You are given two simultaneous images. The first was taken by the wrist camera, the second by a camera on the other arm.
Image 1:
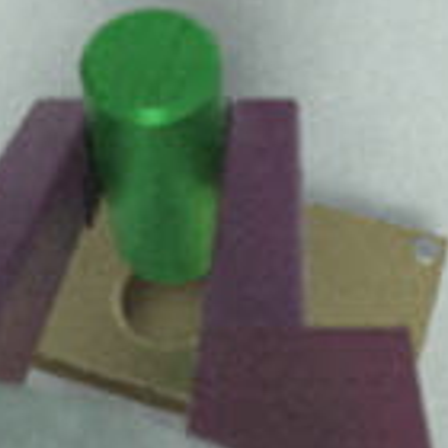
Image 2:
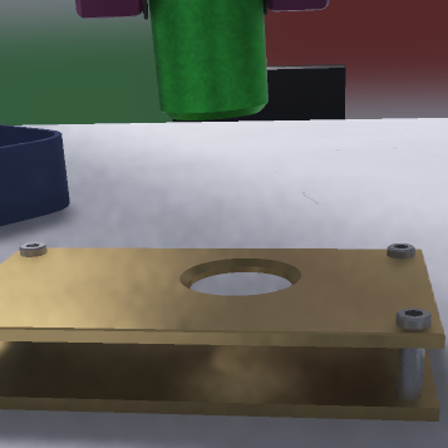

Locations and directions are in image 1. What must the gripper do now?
Tilt the grasped peg's rear end 2° left, pivoting on its leading end. Move the grasped peg 0.33 cm left and 0.31 cm away from the camera. Then guide it straight in.
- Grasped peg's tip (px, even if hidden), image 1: (170, 236)
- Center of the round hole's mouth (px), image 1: (168, 295)
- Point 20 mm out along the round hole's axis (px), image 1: (160, 259)
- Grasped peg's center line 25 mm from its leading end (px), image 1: (163, 176)
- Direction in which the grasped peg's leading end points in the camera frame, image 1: [-0.04, 0.56, 0.83]
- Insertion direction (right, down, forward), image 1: [0.00, 0.56, 0.83]
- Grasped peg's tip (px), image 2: (214, 112)
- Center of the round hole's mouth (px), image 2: (240, 275)
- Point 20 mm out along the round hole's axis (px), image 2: (237, 187)
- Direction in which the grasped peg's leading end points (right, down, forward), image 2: [0.07, 0.90, 0.42]
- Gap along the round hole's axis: 3.57 cm
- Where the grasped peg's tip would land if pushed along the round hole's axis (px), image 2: (221, 274)
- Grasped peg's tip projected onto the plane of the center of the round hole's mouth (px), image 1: (185, 303)
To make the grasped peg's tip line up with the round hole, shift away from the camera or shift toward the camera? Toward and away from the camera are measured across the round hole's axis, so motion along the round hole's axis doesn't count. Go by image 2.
Toward
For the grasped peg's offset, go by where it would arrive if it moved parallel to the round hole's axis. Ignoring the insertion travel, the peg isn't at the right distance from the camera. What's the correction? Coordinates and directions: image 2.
Bring it closer to the camera.
